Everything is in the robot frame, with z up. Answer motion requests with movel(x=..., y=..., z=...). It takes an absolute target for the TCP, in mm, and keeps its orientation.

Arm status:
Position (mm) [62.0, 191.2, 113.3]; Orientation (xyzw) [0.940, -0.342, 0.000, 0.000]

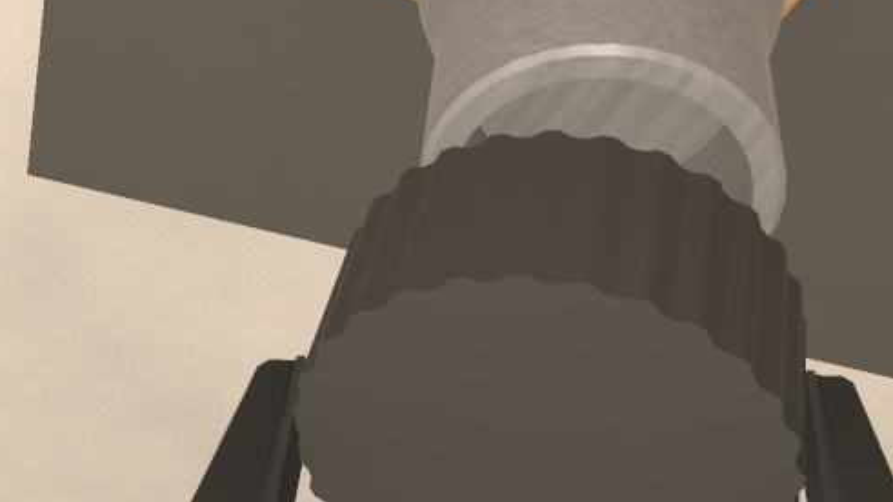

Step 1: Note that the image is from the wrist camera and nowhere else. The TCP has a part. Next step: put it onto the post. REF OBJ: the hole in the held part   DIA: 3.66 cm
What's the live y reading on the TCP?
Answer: 191.2 mm
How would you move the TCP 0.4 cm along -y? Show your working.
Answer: Now at [62.0, 191.2, 113.3]
Move by [0.0, -4.0, 0.0]
x: 62.0 + 0.0 = 62.0
y: 191.2 - 4.0 = 187.2
z: 113.3 + 0.0 = 113.3
Final answer: movel(x=62.0, y=187.2, z=113.3)
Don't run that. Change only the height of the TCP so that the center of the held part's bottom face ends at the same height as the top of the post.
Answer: movel(x=62.0, y=191.2, z=101.4)
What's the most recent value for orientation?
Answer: [0.940, -0.342, 0.000, 0.000]
